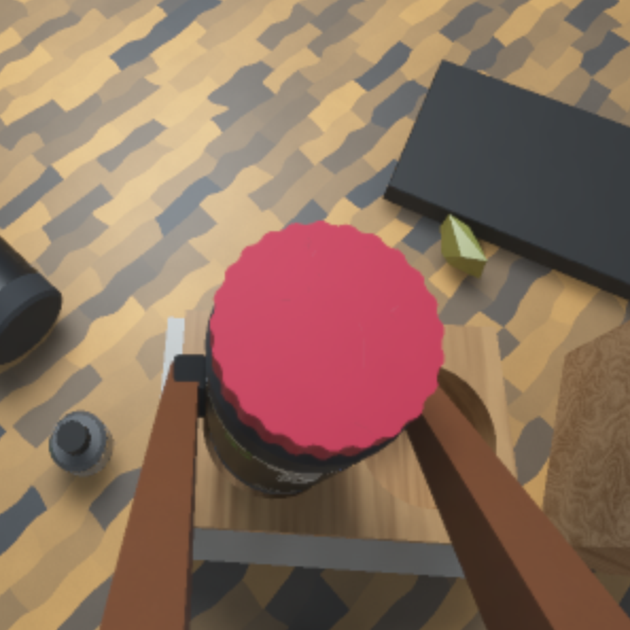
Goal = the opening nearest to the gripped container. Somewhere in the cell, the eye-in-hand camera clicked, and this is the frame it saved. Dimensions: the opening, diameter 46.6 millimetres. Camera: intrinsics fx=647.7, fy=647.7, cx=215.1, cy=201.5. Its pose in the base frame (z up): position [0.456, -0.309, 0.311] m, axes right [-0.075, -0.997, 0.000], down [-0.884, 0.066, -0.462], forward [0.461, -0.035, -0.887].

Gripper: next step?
It's lined up and straight, so guide it straight in.
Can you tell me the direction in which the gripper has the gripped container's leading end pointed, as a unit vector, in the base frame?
[0.00, 0.00, -1.00]
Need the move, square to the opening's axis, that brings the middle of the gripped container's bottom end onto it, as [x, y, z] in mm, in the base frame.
[0.7, 0.8, 0.0]
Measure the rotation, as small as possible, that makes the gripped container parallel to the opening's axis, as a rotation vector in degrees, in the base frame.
[0, 0, 0]
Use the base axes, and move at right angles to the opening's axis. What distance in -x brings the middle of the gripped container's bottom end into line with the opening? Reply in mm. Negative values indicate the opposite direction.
-1
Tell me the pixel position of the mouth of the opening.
(272, 422)
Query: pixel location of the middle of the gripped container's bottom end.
(276, 420)
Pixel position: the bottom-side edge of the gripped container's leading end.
(279, 487)
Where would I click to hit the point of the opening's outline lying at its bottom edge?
(275, 498)
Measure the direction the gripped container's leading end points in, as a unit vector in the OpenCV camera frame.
[0.00, 0.46, 0.89]
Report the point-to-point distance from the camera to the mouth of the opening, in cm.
23.0 cm
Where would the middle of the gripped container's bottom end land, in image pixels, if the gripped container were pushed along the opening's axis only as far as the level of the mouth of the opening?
(274, 424)
